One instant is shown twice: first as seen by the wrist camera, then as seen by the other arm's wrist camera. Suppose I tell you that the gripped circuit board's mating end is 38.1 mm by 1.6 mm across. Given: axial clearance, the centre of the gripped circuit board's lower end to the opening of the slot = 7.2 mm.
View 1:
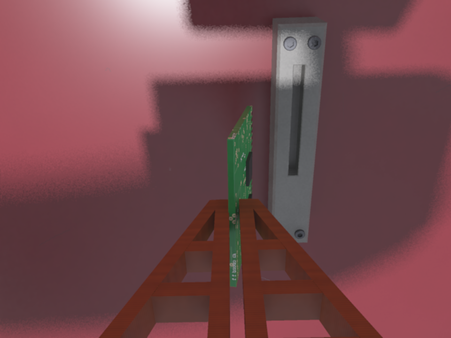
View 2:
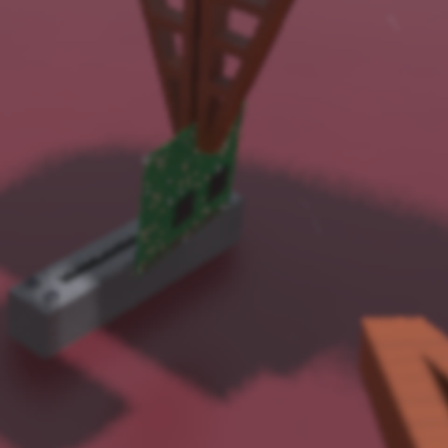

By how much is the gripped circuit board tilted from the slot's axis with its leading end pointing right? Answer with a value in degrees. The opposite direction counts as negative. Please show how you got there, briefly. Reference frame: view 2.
Leading end at [182, 240]
30 mm back along its center line: [193, 157]
If it were straight, that would be at [191, 143]
The difference has a component of 2.3 px right
At about 3.89 px/mm, that's 2.3 / 3.89 = 0.6 mm
Its tail end leans asin(0.6 / 30) = 1° that way, so its leading end points left
So: -1
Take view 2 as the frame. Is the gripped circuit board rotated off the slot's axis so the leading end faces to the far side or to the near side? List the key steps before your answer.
If it were straight, the gripped circuit board would be seen about 57° from end-on
It's seen about 45° from end-on
Its tail end leans 57 - 45 = 12° to the near side, so its leading end points to the far side
So: far side
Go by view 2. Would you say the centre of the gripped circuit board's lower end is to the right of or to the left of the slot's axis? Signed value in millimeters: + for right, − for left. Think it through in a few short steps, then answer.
Leading end at [182, 240], slot at [111, 252]
Gap along the axis ≈ 7.2 mm
Pushed straight in, it lands at [179, 262]
Its miss has a component of 68.7 px right
Scale that way ≈ 3.63 px/mm
Offset = 68.7 / 3.63 = 18.9 mm
So: 18.9
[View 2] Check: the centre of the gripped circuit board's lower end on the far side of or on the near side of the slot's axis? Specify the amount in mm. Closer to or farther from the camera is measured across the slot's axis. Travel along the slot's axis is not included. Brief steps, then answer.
View 2: leading end at [182, 240], slot at [111, 252]
View 1: leading end at [249, 162], slot at [296, 124]
Let g be the gap along the axis, d the offset away from view 2's camera, and s the offset to the right in view 2
s ≈ 18.9 mm
In view 2 it looks 4.5 mm out along the axis: 0.83 g + 0.55 d - 0.02 s = 4.5
In view 1 it looks 5.2 mm out along the axis: 0.41 g + 0.89 d + 0.22 s = 5.2
Solving: g = 7.3 mm, d = -2.2 mm
So: 2.2 mm to the near side
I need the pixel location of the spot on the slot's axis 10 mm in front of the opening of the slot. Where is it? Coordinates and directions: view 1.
[301, 136]
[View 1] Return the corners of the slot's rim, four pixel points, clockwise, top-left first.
[293, 65], [305, 65], [297, 175], [288, 176]
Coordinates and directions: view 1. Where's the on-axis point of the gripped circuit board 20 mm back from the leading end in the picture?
[242, 184]
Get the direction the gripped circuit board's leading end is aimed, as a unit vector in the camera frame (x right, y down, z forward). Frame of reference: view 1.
[0.16, -0.33, 0.93]
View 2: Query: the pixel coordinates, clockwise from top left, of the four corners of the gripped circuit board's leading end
[132, 274], [223, 205], [228, 207], [137, 277]
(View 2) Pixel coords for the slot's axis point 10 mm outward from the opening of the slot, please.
[113, 221]
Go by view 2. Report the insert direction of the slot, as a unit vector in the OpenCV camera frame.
[-0.03, 0.84, 0.54]
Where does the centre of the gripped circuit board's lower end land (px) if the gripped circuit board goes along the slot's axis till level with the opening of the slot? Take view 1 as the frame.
[248, 152]
